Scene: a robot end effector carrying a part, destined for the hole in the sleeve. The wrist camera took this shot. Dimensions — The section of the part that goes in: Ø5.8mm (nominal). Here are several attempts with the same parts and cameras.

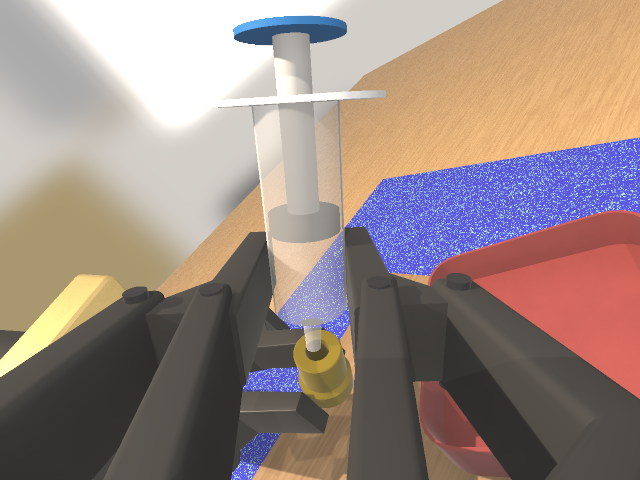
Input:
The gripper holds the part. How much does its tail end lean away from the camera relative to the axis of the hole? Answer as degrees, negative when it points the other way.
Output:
17
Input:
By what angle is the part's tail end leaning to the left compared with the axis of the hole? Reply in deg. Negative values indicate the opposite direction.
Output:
-11
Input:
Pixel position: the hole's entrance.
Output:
x=317, y=349
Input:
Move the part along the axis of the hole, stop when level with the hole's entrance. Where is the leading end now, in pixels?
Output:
x=318, y=360

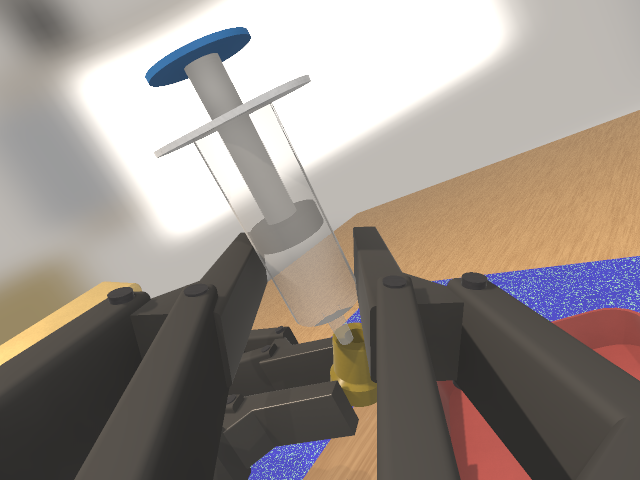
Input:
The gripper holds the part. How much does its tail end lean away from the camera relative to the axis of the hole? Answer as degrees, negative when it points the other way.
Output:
-3
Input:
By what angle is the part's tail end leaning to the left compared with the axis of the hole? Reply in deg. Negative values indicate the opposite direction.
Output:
21
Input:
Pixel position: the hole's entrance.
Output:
x=356, y=335
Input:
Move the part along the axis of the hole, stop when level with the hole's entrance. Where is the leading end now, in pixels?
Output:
x=347, y=351
